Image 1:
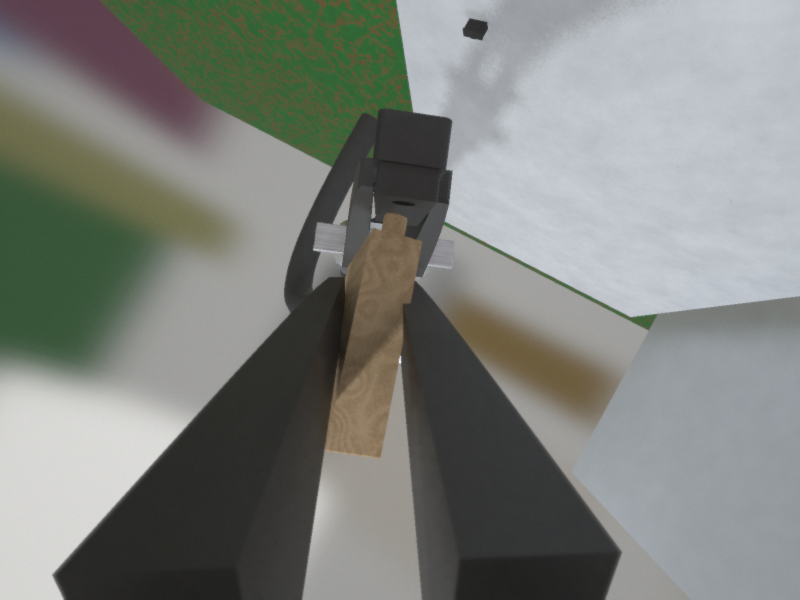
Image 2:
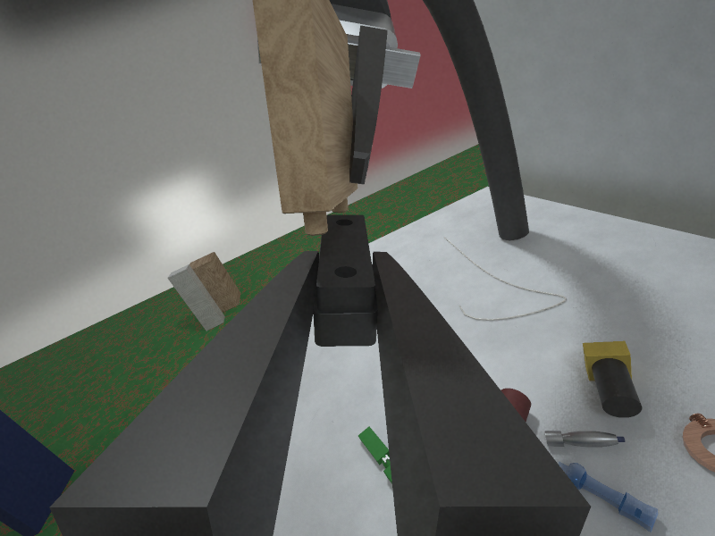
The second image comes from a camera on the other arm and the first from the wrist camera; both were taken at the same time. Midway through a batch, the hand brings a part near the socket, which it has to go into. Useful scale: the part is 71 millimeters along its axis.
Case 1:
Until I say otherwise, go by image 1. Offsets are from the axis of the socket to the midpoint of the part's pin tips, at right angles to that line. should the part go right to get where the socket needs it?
yes
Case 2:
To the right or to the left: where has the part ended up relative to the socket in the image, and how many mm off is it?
To the left, 5.7 mm
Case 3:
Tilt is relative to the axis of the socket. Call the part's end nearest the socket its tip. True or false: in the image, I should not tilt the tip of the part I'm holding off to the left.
False
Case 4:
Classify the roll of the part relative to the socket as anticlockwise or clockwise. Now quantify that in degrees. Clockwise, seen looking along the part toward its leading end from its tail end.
clockwise, 9°
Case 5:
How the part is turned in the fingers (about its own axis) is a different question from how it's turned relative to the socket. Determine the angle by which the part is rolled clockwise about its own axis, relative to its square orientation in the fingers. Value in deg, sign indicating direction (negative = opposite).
11
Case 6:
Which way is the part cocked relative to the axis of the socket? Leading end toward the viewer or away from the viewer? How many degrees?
away, 12°
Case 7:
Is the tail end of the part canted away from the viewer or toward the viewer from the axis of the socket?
toward
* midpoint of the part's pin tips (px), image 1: (382, 234)
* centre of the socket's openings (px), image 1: (400, 213)
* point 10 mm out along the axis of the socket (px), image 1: (396, 240)
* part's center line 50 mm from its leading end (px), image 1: (353, 368)
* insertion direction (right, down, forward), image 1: [0.12, -0.99, -0.07]
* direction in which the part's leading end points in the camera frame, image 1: [0.19, -0.97, 0.14]
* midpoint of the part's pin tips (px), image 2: (330, 220)
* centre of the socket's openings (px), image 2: (344, 243)
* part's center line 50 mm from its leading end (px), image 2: (316, 78)
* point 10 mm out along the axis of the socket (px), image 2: (345, 220)
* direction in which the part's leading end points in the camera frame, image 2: [0.07, 0.95, 0.31]
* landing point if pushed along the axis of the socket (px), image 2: (330, 241)
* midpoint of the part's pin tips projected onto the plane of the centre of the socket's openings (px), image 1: (385, 210)
